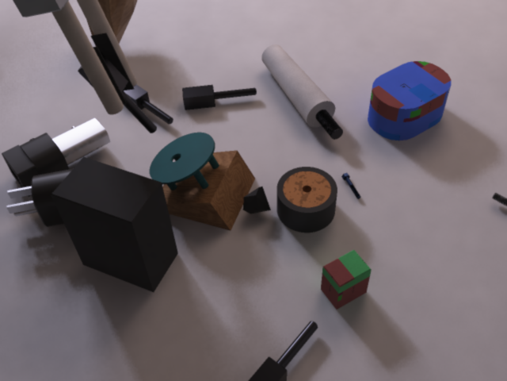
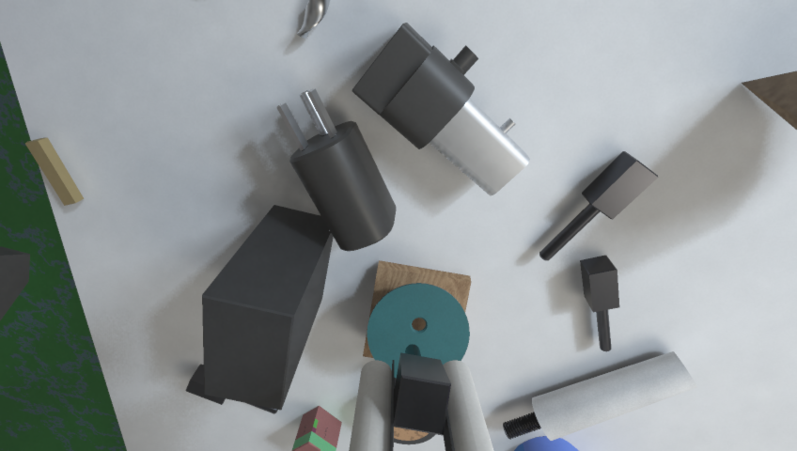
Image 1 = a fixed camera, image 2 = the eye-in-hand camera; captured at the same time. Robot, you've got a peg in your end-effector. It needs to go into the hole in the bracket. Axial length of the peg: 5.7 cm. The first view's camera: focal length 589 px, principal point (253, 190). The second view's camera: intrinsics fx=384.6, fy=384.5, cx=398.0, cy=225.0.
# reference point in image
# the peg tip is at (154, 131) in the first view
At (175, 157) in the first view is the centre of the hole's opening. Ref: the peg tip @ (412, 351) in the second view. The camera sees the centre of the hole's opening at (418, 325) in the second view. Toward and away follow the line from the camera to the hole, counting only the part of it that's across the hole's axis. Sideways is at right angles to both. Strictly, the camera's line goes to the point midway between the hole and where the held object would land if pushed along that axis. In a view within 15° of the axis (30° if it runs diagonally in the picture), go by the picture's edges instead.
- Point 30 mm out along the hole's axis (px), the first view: (152, 122)
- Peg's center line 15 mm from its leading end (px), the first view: (138, 113)
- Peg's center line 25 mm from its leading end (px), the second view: (415, 368)
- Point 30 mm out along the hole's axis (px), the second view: (423, 353)
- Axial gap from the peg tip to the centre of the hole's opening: 2.63 cm
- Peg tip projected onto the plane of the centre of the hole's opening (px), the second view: (410, 326)
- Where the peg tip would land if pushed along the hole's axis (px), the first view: (174, 161)
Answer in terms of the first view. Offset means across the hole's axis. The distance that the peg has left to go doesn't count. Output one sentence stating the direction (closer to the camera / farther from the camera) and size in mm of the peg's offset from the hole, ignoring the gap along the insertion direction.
The peg is 3.5 mm closer to the camera.
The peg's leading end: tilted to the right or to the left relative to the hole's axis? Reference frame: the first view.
Right
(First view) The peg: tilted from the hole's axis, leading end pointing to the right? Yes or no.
Yes
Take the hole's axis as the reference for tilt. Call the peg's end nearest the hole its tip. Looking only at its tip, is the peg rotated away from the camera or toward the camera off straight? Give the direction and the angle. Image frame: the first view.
Toward the camera, 7°
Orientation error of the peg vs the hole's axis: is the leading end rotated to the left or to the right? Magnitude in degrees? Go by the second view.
2° left
